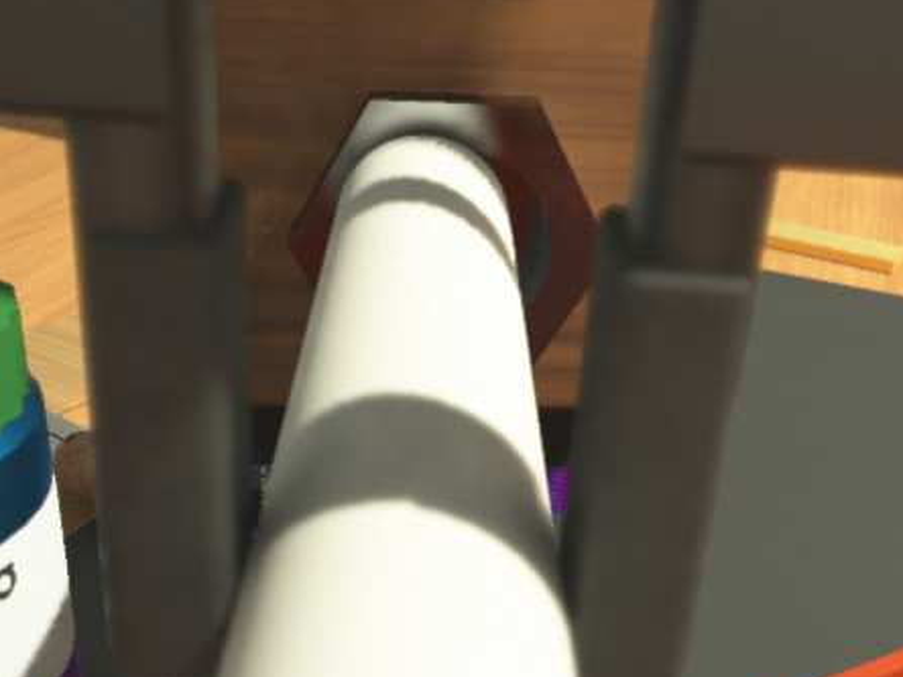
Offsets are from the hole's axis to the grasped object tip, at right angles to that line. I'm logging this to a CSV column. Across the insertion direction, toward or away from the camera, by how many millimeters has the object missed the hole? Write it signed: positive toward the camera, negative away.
5.9
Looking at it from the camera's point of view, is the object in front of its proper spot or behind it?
front
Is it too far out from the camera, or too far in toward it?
Too far in toward the camera, 5.9 mm.
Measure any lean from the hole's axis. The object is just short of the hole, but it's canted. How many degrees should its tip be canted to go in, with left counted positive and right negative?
+3°
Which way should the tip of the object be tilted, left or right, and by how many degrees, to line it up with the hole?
Left, 3 degrees
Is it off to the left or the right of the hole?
left
